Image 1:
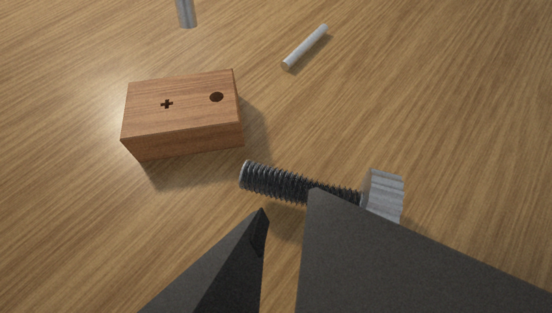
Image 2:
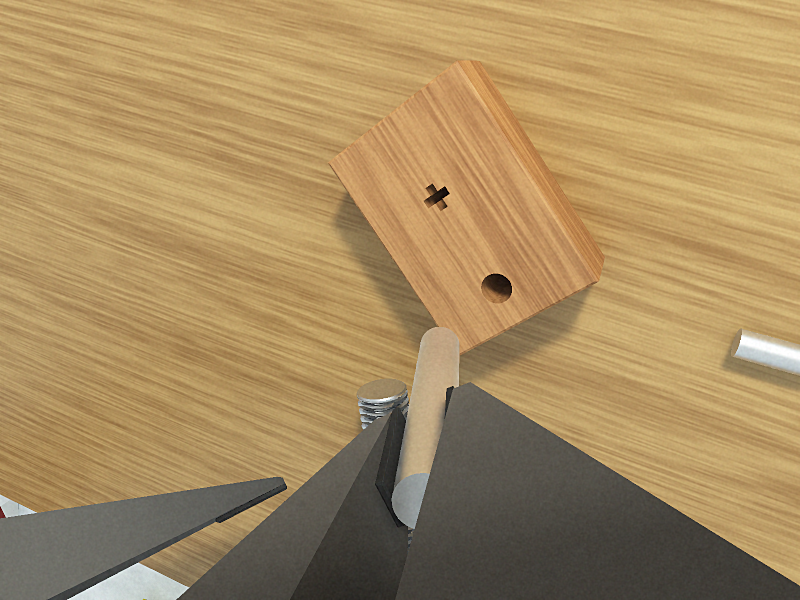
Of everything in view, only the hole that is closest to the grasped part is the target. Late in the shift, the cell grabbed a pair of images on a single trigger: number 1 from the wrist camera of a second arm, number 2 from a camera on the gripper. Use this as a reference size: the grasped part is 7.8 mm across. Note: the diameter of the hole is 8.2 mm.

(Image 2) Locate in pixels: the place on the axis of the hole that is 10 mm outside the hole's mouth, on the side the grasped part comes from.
(488, 300)

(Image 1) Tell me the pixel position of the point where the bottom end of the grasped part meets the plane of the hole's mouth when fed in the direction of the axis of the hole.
(211, 97)

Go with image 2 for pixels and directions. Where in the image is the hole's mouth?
(496, 288)

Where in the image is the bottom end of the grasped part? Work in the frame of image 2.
(439, 345)

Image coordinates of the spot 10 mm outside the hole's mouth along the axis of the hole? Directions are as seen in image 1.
(212, 83)

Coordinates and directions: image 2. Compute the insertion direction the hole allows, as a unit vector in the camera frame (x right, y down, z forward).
[0.34, -0.32, 0.89]

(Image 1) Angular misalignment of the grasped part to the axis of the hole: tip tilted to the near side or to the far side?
Near side

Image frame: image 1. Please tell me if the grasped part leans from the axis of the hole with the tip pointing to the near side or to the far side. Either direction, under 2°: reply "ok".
Near side

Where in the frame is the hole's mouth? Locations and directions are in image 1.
(216, 96)

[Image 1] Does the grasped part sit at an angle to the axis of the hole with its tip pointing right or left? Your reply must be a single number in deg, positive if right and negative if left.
-8

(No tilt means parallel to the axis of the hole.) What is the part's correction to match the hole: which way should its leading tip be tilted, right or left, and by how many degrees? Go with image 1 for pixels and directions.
Right, 8 degrees

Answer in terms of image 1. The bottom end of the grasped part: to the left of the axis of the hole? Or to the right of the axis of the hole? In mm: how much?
Left, 2.9 mm

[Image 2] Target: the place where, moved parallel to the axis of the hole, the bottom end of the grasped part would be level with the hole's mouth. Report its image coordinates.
(489, 280)

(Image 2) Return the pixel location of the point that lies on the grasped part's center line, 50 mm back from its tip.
(426, 477)

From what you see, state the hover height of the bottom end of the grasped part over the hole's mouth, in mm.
44.9 mm

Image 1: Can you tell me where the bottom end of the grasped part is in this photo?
(188, 25)

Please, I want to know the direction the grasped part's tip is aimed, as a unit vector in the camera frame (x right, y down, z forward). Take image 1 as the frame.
[-0.03, 0.73, 0.69]

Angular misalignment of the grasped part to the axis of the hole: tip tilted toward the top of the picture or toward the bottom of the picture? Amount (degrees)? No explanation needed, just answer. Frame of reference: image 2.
Down, 4°

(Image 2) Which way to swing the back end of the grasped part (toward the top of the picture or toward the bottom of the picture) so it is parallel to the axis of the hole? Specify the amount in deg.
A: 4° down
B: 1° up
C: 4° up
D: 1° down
A
